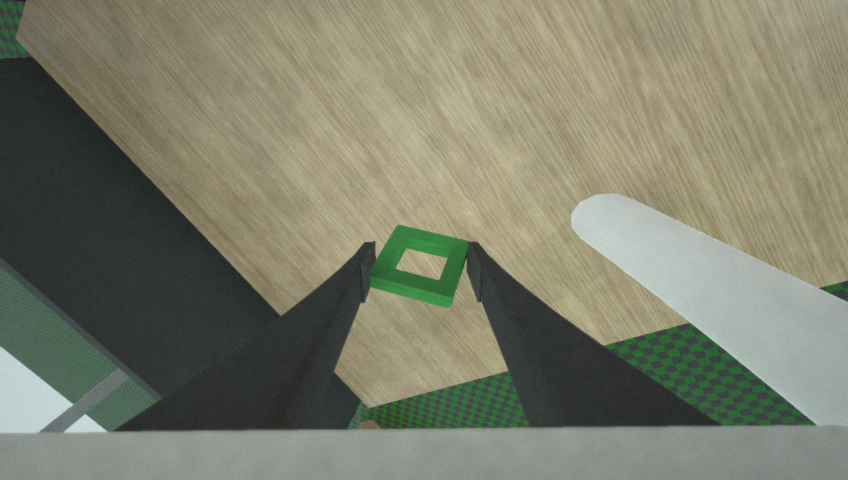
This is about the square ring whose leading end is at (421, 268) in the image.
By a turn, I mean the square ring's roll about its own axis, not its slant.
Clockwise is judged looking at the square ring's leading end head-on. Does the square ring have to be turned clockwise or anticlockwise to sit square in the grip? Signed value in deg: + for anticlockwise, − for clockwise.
-18
